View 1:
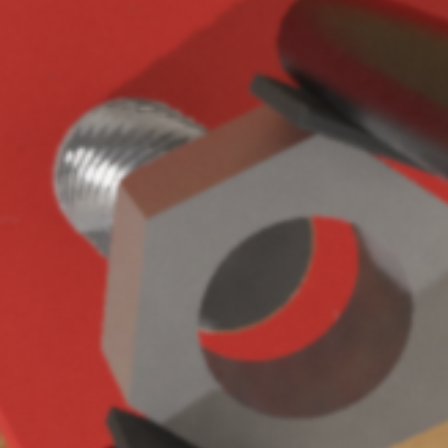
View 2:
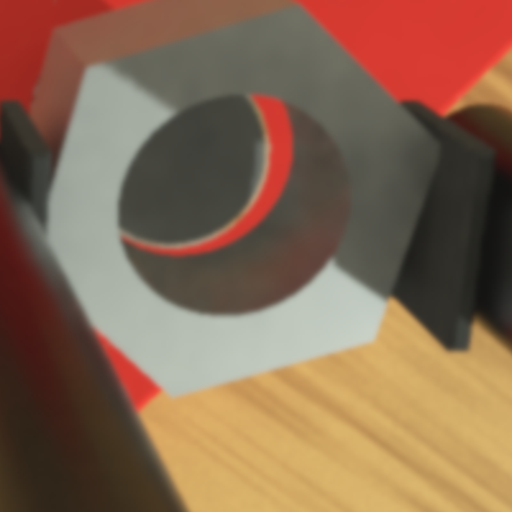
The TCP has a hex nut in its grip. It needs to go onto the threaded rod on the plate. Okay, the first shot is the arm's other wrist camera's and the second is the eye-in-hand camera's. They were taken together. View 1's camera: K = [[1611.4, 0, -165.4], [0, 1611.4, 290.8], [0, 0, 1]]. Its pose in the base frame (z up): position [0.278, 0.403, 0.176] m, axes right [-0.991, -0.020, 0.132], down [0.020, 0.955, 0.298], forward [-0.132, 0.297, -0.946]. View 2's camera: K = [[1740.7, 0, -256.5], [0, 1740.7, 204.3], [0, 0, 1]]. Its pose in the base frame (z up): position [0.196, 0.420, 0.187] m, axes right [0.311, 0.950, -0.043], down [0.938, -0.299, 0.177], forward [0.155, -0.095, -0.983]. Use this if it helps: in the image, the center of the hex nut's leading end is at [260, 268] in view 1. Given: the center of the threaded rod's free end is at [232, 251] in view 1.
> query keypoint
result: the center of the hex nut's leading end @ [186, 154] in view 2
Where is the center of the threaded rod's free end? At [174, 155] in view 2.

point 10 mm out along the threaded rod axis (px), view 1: [277, 284]
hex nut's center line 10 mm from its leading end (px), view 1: [292, 305]
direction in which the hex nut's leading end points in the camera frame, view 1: [0.00, -0.30, 0.95]
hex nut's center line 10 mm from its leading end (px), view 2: [220, 192]
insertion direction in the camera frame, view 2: [0.04, -0.18, 0.98]
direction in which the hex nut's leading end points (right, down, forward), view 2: [0.00, -0.30, 0.95]
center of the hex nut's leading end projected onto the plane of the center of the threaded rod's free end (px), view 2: [174, 146]
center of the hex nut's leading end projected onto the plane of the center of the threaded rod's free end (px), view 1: [239, 253]
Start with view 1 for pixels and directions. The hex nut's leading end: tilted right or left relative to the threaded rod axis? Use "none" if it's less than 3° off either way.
right
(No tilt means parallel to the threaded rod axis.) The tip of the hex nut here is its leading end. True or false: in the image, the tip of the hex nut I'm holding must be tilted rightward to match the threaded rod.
False
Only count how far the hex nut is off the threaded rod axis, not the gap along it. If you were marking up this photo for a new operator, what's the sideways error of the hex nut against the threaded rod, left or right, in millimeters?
Right, 0.7 mm
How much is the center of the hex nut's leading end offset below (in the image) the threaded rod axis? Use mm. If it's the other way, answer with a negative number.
0.3
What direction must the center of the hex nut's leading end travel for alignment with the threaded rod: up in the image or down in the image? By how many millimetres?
up, 0.3 mm
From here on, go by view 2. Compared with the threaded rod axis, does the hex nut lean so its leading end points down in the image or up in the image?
up
